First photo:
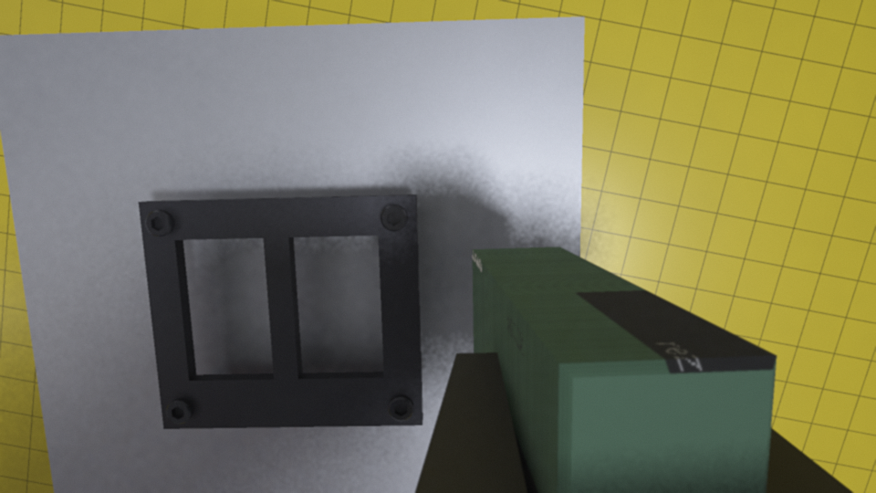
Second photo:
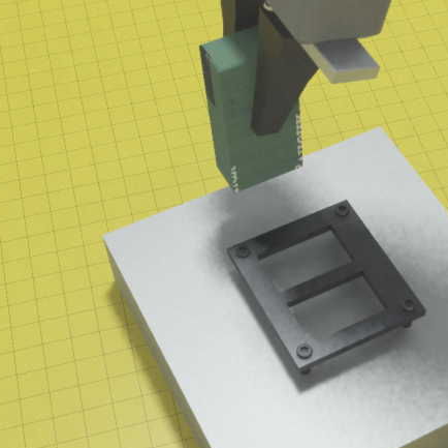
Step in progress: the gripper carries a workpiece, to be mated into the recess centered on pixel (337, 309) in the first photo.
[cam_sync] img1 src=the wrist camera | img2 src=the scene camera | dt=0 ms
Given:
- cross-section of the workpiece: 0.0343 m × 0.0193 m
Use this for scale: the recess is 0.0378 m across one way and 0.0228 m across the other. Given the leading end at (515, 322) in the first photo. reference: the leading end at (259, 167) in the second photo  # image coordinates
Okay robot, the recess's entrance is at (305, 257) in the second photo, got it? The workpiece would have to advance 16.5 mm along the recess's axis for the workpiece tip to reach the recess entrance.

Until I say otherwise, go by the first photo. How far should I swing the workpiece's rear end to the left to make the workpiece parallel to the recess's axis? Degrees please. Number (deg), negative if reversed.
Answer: 3

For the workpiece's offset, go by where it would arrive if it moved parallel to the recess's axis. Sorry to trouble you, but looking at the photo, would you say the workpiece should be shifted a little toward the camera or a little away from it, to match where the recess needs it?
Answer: away

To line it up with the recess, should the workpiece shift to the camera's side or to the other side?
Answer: the other side

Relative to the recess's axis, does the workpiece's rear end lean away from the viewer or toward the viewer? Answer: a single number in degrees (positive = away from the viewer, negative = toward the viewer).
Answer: -1

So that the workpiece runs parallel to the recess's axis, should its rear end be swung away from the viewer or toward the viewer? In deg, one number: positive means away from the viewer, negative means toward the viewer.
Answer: 1

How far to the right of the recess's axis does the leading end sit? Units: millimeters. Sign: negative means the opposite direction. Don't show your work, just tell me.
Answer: 43

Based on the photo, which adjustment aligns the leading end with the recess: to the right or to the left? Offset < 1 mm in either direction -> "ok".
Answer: left
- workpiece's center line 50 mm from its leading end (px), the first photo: (591, 435)
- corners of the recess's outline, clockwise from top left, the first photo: (288, 237), (378, 235), (383, 377), (298, 379)
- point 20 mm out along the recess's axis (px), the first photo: (318, 332)
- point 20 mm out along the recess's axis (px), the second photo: (305, 229)
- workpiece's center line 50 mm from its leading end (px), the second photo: (251, 81)
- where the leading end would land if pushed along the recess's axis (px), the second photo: (261, 191)
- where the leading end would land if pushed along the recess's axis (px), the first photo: (506, 304)

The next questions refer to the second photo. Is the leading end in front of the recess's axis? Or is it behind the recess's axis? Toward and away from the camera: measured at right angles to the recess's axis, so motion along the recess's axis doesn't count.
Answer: behind

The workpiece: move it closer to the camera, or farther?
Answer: Closer

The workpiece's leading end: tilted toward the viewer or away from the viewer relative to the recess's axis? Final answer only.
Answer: toward

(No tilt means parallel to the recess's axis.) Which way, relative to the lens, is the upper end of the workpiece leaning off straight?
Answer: Away from the lens
